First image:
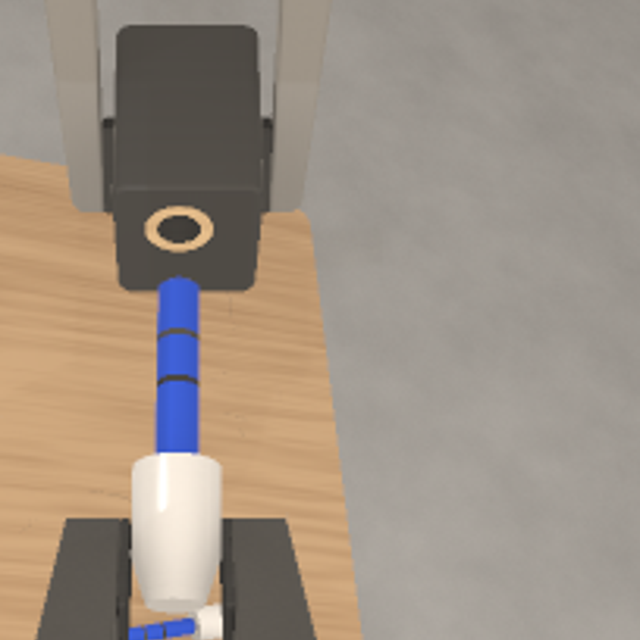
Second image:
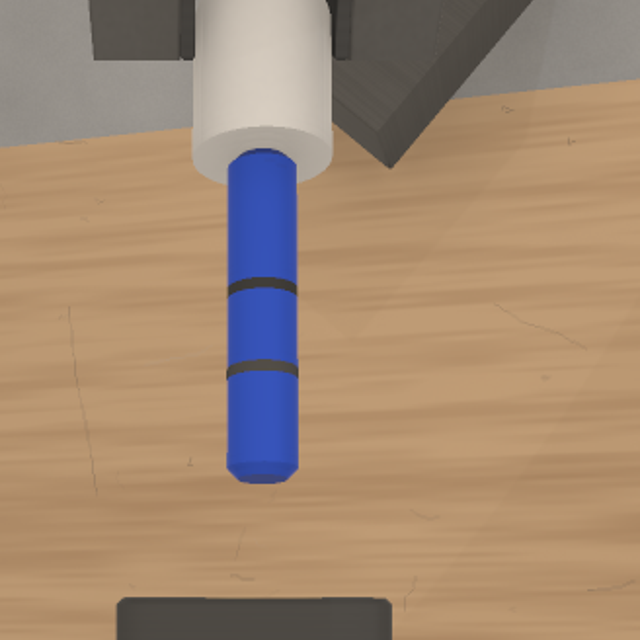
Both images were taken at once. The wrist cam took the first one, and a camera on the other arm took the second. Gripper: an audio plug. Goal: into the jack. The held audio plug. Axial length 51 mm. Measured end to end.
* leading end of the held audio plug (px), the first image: x=179, y=284
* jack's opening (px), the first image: x=179, y=229
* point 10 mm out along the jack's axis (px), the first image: x=179, y=282
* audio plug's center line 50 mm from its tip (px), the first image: x=175, y=602
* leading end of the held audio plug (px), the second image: x=262, y=479
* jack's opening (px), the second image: x=262, y=597
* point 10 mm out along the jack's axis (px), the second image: x=262, y=484
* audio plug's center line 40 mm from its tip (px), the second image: x=262, y=57
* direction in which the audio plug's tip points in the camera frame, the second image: [-0.01, 0.99, -0.15]
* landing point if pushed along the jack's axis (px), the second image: x=263, y=597
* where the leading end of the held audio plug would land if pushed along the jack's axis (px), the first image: x=179, y=228
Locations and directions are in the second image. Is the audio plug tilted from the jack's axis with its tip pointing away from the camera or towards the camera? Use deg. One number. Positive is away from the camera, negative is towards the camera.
-7
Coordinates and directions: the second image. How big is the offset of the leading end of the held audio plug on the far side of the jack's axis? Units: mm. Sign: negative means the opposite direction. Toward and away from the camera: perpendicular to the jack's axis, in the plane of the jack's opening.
-0.1
